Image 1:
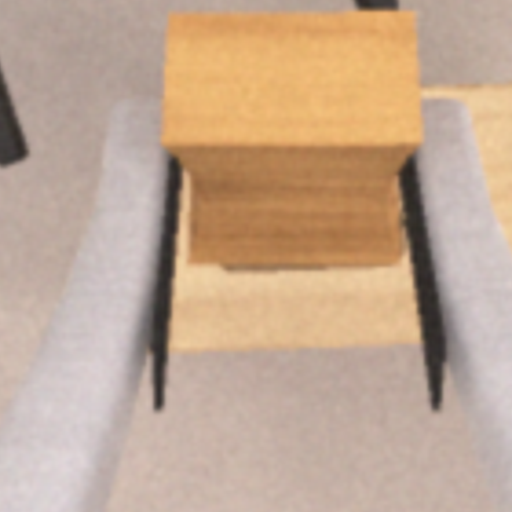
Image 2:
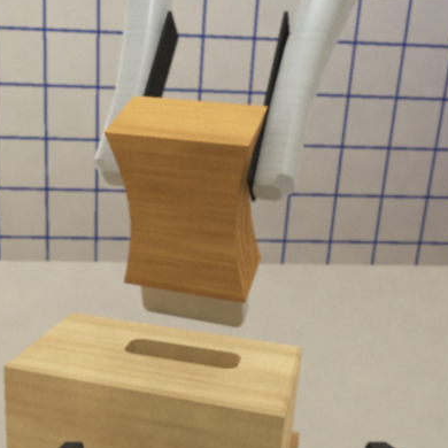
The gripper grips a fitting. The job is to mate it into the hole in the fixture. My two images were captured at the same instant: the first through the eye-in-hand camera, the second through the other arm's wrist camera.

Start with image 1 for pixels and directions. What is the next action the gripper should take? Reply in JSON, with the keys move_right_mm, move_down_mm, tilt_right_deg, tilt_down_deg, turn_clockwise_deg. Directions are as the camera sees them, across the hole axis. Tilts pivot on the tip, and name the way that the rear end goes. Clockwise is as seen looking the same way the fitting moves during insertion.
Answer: {"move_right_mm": 2.3, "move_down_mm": -0.1, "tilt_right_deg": 1, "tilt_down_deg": 23, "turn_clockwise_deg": -2}
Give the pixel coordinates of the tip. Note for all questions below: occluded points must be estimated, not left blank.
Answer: [294, 239]
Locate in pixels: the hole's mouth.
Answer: [309, 235]
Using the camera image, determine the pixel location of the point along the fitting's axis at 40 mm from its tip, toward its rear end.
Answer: [291, 100]
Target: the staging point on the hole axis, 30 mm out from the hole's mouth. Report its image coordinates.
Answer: [317, 245]
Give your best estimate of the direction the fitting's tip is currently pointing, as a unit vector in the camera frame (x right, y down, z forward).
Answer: [0.03, 0.54, 0.84]
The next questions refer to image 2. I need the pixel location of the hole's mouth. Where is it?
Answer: [182, 353]
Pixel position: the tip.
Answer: [194, 310]
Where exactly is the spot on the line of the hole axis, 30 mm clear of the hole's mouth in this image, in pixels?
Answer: [189, 222]
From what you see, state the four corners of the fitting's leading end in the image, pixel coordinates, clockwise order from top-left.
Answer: [152, 294], [246, 310], [240, 328], [144, 310]
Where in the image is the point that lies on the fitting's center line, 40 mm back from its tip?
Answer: [187, 147]
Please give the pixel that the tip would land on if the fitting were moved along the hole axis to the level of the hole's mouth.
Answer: [192, 354]
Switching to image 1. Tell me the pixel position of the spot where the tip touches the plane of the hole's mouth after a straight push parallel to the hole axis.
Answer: [292, 236]
